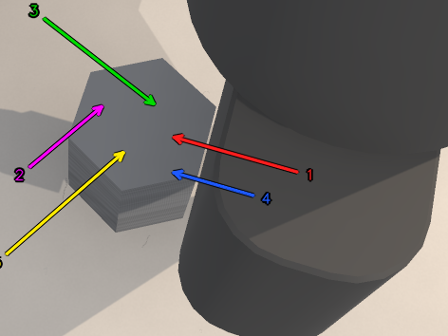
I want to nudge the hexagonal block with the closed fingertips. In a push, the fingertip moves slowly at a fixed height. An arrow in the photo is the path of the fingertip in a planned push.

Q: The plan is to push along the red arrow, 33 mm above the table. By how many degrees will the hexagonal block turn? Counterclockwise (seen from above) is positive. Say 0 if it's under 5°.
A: 0
